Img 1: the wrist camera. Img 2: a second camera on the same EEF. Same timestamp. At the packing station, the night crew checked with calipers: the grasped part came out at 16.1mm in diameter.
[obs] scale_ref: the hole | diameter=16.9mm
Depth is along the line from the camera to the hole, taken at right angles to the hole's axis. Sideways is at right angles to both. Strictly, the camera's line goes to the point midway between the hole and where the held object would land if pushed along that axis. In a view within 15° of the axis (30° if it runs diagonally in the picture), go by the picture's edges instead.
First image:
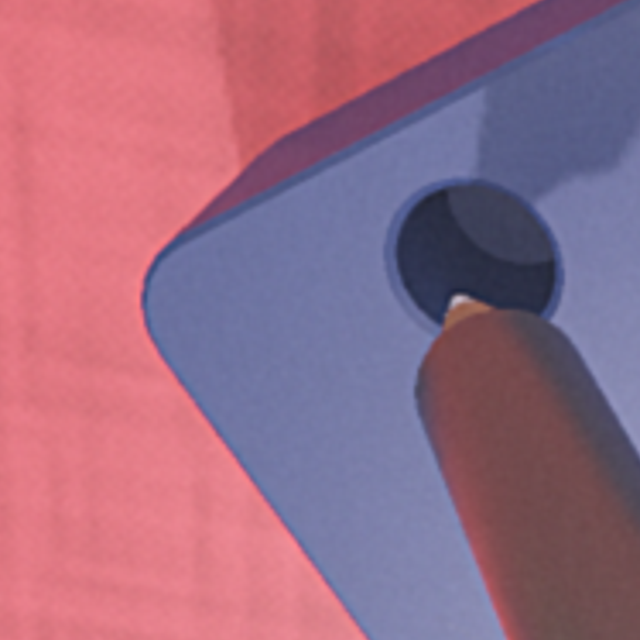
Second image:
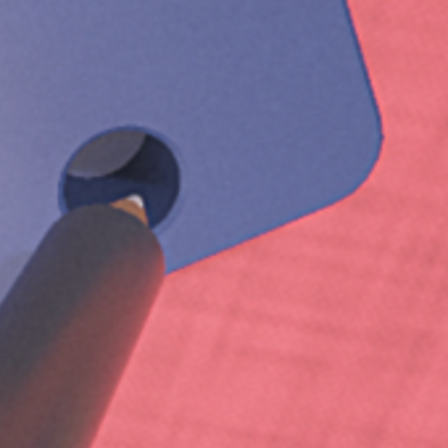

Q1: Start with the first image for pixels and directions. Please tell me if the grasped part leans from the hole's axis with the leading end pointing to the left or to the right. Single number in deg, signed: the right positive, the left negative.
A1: -18
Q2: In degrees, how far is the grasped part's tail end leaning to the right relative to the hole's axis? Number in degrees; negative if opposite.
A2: 18
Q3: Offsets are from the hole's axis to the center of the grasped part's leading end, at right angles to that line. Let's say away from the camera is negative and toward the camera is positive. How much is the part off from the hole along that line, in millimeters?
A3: -1.1 mm
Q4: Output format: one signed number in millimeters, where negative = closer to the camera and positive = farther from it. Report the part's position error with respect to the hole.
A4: 1.1
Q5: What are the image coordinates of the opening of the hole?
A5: (474, 266)
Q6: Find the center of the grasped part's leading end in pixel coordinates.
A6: (459, 303)
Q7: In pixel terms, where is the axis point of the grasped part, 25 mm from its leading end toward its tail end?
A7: (504, 395)
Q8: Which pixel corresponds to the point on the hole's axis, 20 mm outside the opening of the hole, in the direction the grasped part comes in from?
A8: (432, 334)
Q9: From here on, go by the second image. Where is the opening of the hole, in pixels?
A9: (123, 189)
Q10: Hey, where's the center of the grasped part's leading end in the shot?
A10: (135, 201)
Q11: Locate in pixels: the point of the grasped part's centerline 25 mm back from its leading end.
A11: (99, 267)
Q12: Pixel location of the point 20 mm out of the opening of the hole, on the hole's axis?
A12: (150, 245)
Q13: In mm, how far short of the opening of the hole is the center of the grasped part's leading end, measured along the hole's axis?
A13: 7.7 mm
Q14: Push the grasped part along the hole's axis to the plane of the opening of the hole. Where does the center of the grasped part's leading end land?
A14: (125, 180)
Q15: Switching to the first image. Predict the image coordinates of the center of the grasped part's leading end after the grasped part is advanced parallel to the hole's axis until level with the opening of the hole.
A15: (474, 278)
